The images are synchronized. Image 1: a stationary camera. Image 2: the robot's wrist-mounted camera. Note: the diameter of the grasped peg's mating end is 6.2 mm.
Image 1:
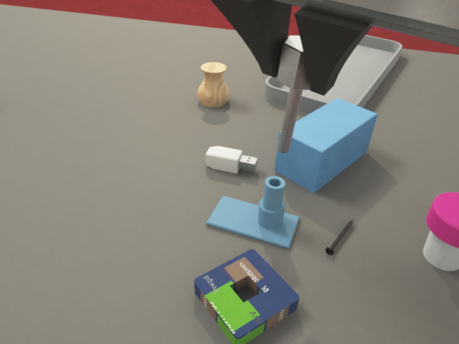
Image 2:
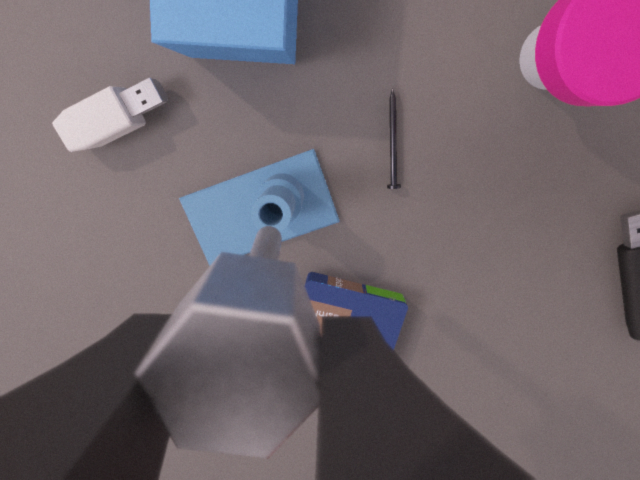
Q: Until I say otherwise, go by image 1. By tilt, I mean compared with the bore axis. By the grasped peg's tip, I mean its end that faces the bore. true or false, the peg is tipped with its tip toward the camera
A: false

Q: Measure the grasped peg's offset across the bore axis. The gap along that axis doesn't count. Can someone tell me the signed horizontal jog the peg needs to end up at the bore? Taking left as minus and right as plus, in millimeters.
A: -2 mm

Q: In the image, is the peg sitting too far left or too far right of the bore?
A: Right

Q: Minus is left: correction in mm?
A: -2 mm

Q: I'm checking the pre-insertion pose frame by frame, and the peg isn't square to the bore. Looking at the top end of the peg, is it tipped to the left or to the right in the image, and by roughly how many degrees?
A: To the right, about 4°

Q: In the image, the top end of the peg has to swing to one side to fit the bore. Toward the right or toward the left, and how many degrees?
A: Toward the left, 4°

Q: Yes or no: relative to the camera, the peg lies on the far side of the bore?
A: No

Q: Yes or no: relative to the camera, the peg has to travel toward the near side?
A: No
